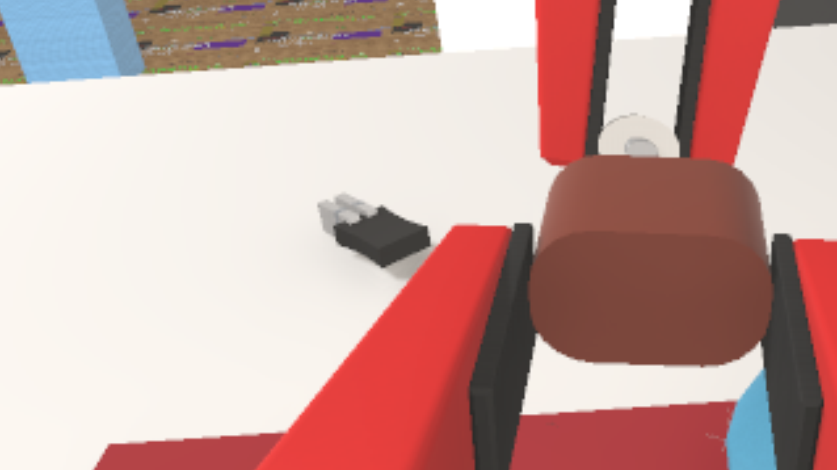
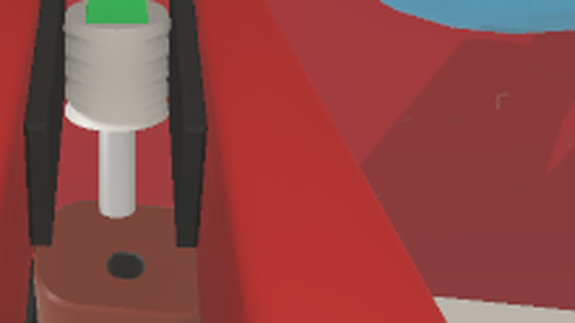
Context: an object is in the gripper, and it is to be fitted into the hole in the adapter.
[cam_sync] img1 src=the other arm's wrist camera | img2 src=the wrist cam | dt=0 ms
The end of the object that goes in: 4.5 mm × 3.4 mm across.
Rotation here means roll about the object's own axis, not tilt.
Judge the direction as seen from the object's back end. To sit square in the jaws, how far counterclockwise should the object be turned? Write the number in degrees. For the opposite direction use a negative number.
-1

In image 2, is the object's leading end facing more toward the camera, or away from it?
Away

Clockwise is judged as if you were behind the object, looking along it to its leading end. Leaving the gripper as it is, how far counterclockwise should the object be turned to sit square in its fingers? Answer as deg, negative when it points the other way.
-1

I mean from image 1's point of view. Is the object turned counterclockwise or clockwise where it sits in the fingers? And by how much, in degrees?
1 degree clockwise
